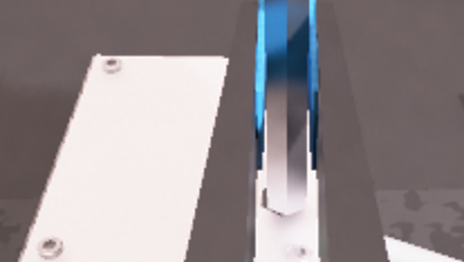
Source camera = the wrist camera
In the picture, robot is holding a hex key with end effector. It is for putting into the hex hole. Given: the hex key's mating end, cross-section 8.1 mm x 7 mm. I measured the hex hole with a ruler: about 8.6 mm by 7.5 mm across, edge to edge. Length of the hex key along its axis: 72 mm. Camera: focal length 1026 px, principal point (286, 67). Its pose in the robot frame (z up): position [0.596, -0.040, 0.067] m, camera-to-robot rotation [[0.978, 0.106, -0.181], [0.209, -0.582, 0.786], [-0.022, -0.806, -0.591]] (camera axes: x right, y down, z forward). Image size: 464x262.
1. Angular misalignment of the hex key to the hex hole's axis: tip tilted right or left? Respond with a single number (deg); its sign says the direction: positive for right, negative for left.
-1

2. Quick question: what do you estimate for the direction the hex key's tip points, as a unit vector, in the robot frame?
[-0.02, 0.00, -1.00]

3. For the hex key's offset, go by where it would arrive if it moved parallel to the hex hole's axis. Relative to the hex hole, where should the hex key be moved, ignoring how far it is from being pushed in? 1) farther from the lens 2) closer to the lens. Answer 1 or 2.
1

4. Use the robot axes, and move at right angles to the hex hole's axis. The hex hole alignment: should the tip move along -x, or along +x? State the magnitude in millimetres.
1 mm -x

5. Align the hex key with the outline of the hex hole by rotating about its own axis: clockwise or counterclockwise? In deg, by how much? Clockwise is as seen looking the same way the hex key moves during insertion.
4° clockwise
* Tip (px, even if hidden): (286, 201)
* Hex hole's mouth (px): (283, 198)
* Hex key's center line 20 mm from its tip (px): (286, 116)
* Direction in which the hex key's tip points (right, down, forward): [0.00, 0.81, 0.59]
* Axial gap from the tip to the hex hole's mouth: 1 mm
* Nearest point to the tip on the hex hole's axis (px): (282, 193)
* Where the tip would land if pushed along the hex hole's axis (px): (287, 206)
